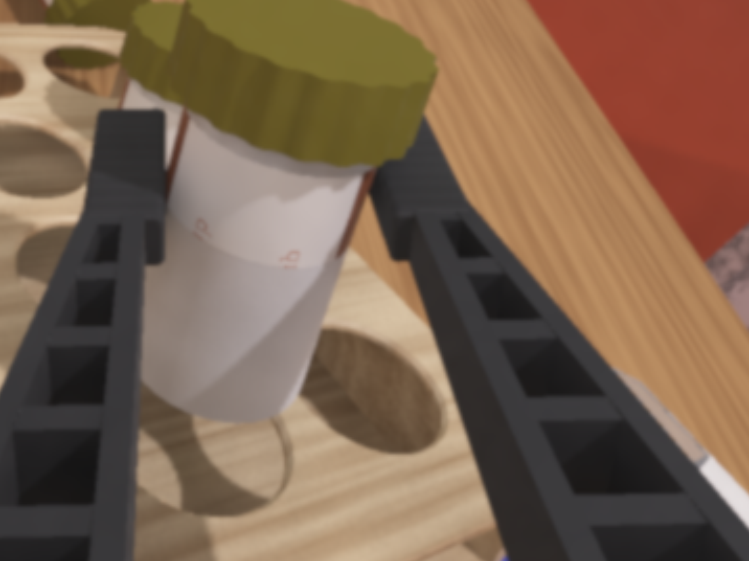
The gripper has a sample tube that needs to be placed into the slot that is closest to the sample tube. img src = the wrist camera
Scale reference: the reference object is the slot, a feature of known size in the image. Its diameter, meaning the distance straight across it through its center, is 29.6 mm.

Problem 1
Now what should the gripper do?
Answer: Swing the sample tube's back end 4° right, pivoting on its tip. Move the sample tube 2.0 mm right and 1.5 mm farther from the camera. Then push it straight in.
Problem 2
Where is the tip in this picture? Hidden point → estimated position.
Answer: (212, 357)
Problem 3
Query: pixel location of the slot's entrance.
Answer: (198, 427)
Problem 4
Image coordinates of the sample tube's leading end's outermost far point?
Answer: (231, 311)
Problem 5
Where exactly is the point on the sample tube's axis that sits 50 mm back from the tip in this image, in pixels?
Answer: (303, 53)
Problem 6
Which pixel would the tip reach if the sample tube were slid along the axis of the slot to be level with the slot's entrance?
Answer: (183, 428)
